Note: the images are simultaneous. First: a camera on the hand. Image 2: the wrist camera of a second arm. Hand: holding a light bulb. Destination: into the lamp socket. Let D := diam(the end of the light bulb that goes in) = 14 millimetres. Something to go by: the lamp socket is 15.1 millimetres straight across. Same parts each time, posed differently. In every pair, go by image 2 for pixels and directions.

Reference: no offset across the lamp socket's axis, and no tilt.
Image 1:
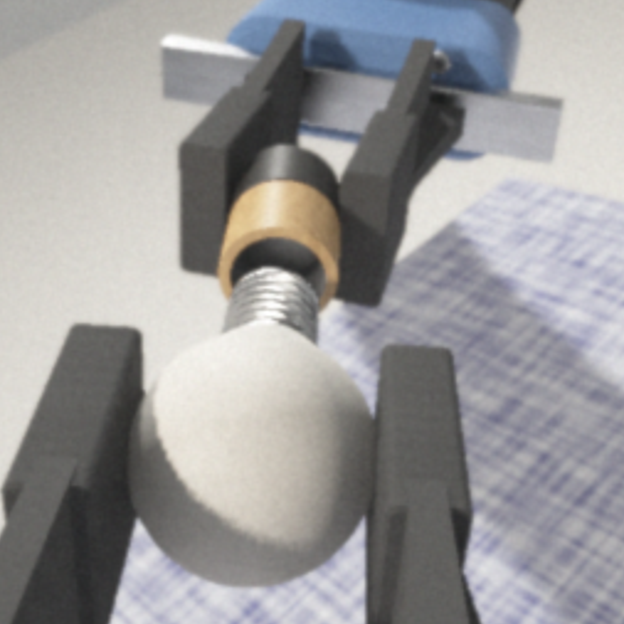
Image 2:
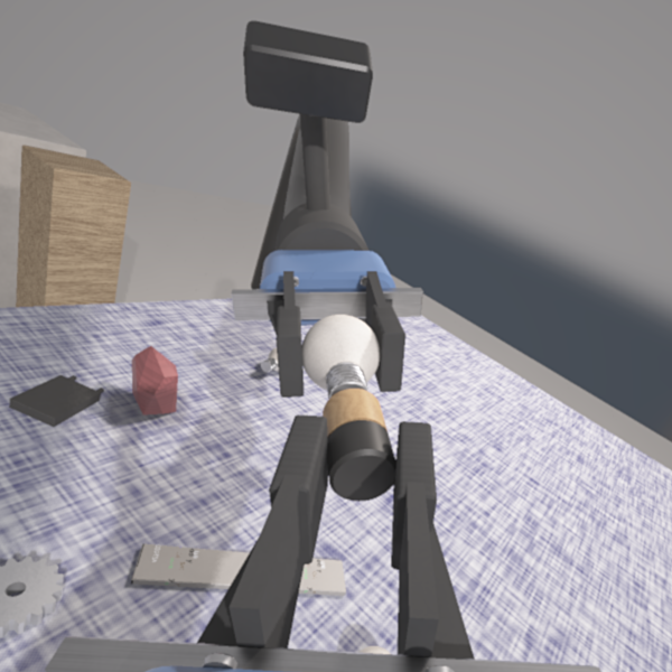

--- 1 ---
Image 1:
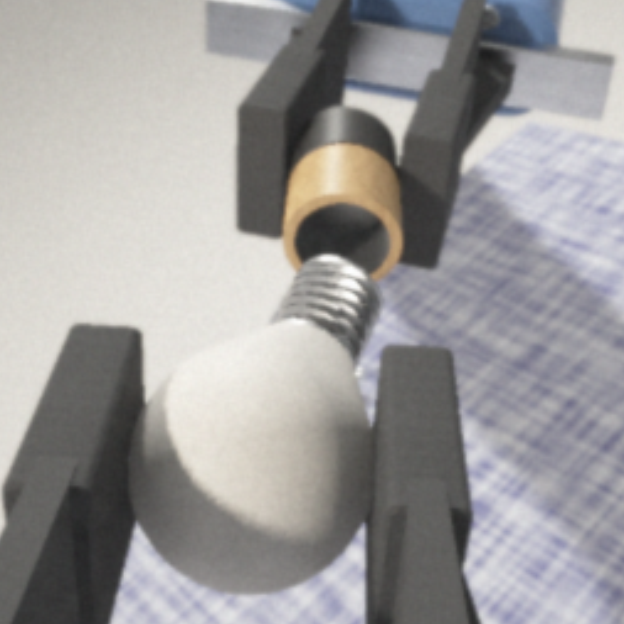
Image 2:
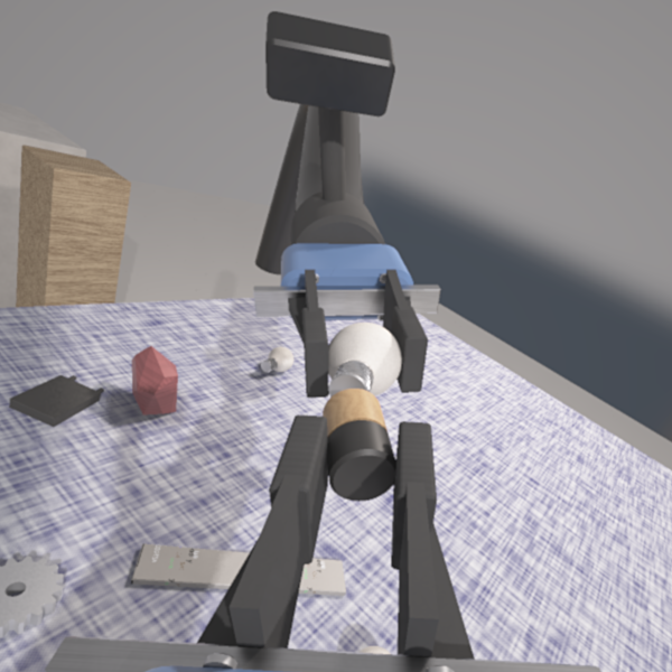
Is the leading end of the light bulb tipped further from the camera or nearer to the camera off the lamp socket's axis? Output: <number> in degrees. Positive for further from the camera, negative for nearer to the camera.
-11.6

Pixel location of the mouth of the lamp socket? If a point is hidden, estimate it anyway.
(352, 413)

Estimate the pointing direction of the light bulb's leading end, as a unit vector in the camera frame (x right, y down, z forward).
[-0.11, 0.38, -0.92]

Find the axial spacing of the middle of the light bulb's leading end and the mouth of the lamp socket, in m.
0.0120

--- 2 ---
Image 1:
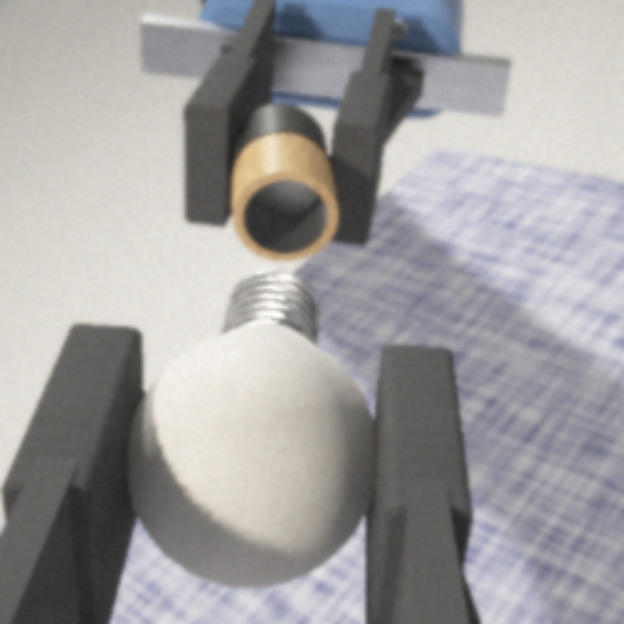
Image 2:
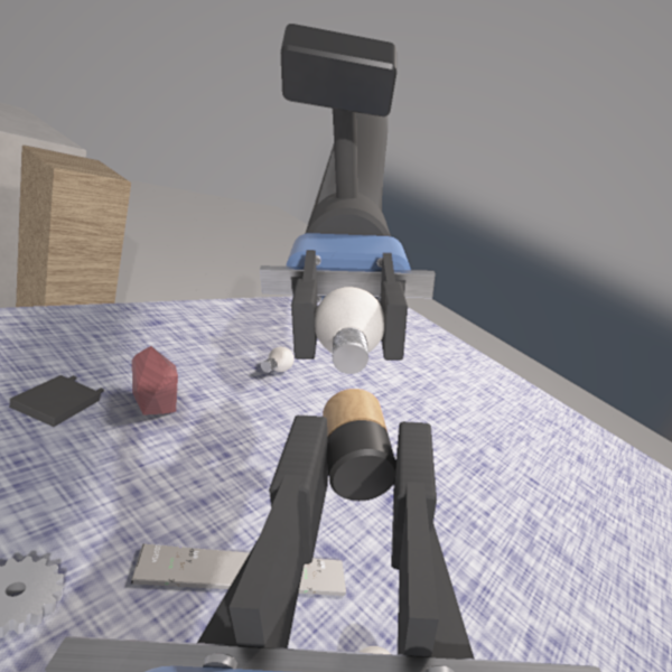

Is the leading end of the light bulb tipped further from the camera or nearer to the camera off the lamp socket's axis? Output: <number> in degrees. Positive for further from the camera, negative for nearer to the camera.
-0.8

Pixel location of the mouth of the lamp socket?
(352, 413)

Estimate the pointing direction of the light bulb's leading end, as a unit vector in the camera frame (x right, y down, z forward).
[0.09, 0.53, -0.84]

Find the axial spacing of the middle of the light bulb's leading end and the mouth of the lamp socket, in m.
0.0305

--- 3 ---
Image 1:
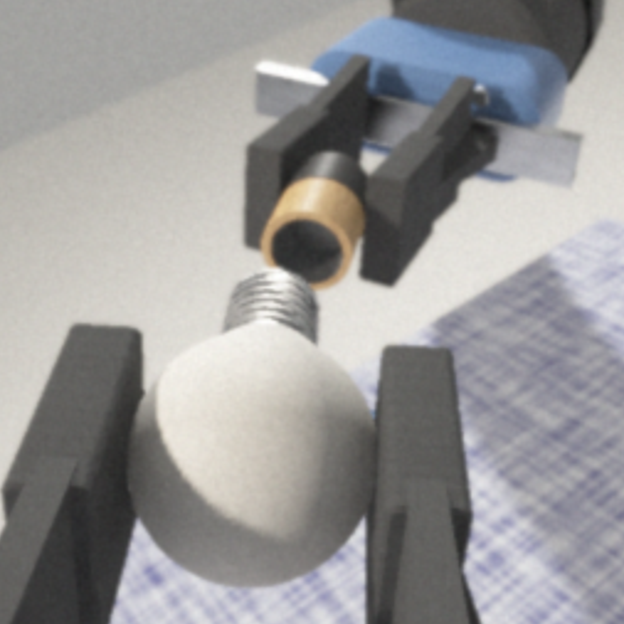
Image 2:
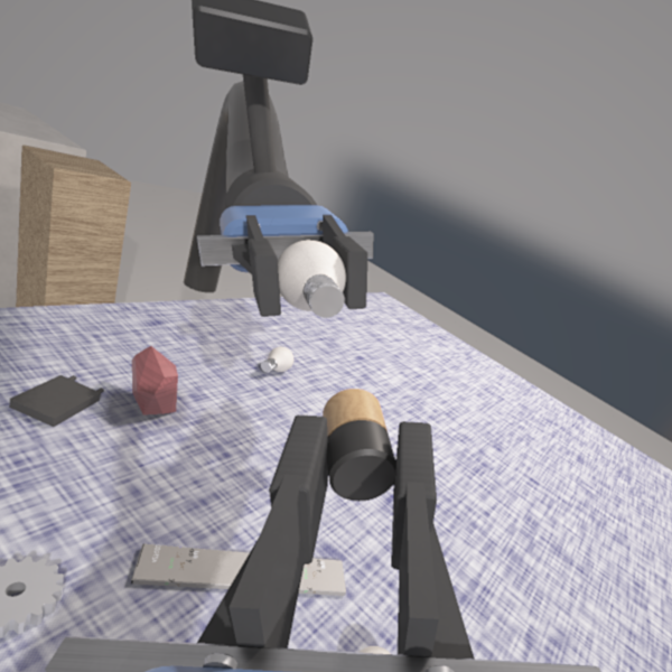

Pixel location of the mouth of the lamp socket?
(352, 413)

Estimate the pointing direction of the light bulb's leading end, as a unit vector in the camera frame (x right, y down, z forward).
[0.35, 0.49, -0.80]

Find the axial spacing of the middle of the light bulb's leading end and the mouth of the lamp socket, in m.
0.0476

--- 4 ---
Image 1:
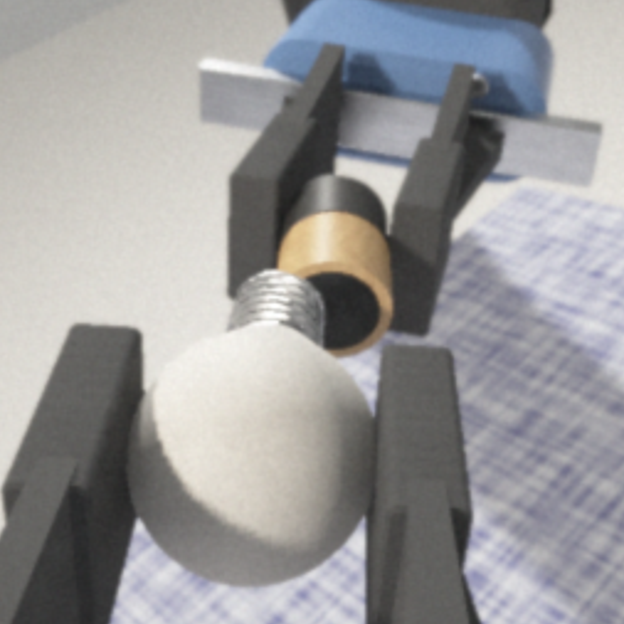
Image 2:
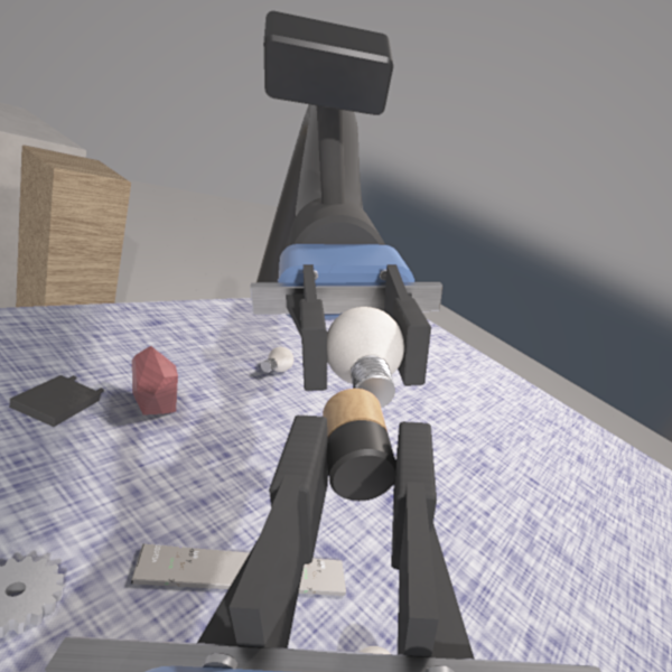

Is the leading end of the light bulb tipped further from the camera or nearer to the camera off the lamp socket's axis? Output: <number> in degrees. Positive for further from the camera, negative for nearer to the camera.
0.7

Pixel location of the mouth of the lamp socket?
(352, 413)

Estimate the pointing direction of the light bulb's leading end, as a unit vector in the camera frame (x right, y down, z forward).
[0.17, 0.54, -0.83]

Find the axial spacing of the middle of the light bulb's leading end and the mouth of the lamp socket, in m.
0.0052
